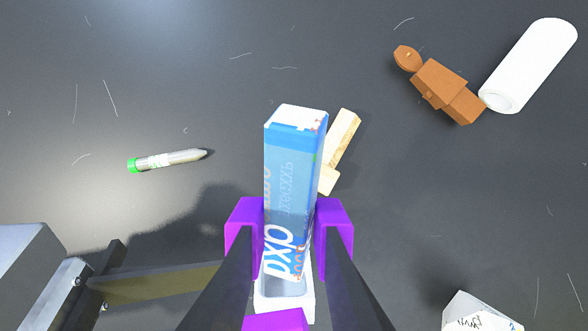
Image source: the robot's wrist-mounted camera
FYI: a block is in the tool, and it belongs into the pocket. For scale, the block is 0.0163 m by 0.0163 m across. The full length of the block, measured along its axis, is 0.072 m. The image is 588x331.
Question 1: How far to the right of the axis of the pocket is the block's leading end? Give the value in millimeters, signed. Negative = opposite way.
2
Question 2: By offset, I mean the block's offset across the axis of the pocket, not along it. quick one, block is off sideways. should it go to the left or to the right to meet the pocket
to the left
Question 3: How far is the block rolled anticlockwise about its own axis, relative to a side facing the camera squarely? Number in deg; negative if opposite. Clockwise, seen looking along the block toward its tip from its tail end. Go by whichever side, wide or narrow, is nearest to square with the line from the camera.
-14
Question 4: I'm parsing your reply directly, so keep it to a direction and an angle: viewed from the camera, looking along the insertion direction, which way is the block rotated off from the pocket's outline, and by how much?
clockwise 20°
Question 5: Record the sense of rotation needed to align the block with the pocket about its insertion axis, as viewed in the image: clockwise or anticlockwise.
anticlockwise
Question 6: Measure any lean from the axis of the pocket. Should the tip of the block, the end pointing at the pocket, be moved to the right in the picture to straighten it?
Yes
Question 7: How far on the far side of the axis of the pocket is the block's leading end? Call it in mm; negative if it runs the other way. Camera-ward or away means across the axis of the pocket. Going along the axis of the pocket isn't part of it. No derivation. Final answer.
-2
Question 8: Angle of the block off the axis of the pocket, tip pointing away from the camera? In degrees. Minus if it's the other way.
0
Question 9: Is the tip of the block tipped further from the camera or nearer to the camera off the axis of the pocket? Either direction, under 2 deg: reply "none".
none
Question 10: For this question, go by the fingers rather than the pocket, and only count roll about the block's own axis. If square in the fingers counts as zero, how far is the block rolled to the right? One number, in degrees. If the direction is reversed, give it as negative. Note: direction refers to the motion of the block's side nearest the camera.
-16
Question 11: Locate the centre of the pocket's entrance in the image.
(283, 273)
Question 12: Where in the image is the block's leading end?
(286, 263)
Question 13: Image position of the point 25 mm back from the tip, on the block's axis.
(289, 224)
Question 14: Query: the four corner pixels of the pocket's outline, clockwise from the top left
(261, 255), (304, 252), (308, 293), (260, 296)
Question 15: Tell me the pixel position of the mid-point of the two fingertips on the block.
(289, 220)
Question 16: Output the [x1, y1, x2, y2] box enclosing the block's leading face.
[265, 246, 306, 282]
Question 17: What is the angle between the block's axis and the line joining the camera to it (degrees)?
35
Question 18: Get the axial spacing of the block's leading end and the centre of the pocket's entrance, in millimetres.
11
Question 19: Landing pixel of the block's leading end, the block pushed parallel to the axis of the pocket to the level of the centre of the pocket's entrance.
(287, 277)
